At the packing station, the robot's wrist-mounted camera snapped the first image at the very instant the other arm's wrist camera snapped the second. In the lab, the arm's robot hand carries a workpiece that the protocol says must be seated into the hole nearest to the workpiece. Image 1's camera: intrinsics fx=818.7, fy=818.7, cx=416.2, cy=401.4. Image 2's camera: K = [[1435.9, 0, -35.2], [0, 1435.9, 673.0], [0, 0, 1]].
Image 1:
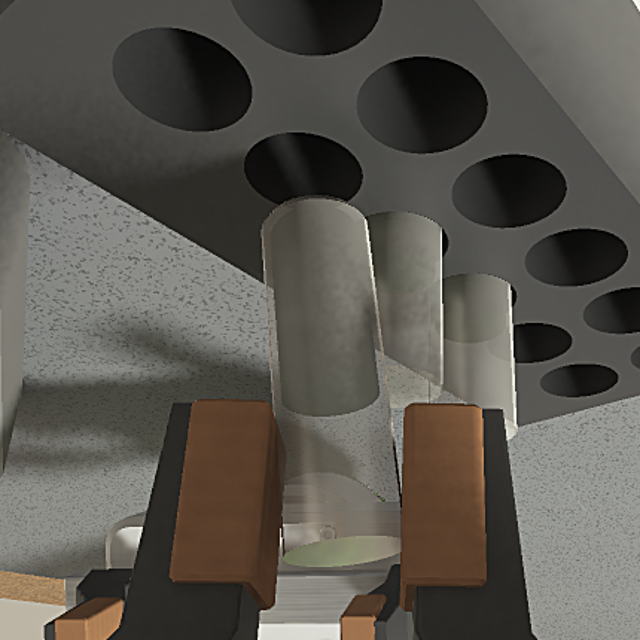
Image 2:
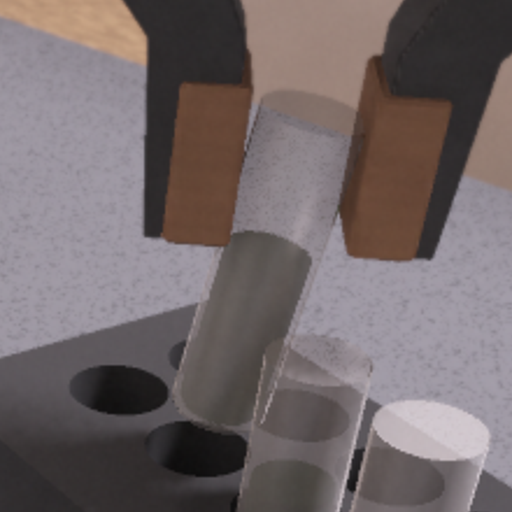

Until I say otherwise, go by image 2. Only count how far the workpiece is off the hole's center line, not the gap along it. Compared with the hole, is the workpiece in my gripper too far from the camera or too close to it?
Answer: It's too close to the camera.

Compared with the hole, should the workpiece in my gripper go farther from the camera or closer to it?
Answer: It should go farther from the camera.

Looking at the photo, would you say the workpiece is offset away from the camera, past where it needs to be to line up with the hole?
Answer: No

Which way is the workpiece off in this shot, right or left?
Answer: It's off to the right.

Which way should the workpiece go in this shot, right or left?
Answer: It should go left.

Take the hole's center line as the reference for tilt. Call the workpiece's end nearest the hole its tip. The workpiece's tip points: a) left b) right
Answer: a
